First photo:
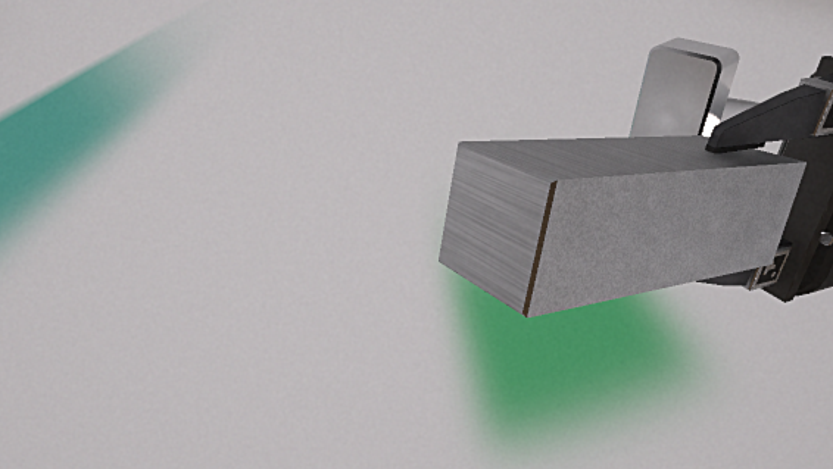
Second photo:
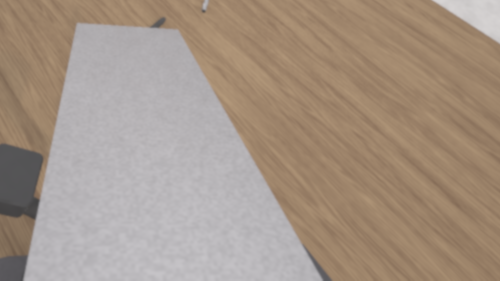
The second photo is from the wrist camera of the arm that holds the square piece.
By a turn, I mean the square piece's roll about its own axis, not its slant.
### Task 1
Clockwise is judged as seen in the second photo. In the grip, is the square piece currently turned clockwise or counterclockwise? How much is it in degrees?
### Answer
clockwise, 6°
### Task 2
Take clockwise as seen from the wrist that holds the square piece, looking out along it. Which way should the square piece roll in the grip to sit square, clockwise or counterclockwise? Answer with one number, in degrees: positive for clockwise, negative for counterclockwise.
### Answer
-6
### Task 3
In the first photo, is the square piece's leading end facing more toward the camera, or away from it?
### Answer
toward
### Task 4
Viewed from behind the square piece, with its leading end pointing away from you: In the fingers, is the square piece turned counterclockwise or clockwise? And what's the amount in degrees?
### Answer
clockwise, 6°
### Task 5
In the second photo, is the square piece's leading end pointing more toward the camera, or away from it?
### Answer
away
